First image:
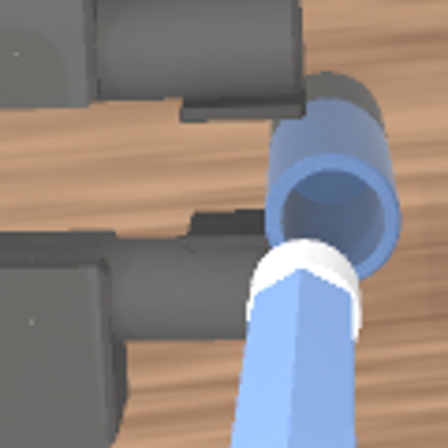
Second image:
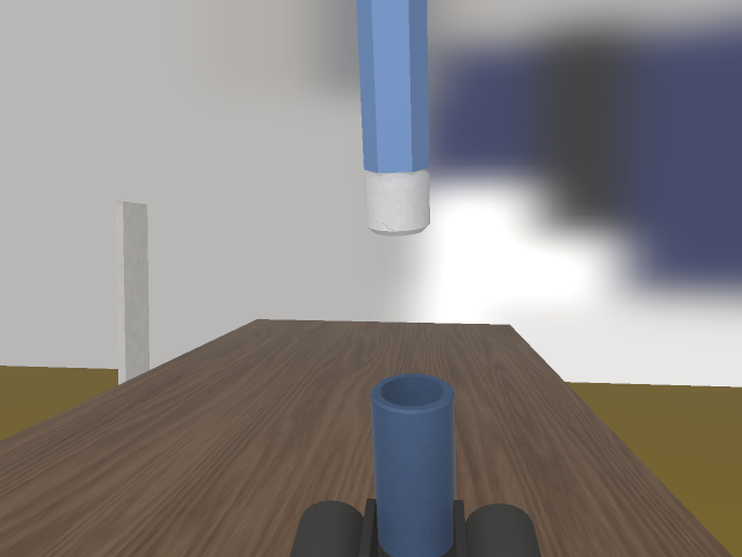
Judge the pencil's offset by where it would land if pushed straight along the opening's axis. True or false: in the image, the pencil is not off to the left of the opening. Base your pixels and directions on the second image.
False
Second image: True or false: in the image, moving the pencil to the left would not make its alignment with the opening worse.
False
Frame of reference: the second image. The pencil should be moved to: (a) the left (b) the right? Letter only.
b
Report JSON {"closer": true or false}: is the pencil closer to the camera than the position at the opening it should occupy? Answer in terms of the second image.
{"closer": true}
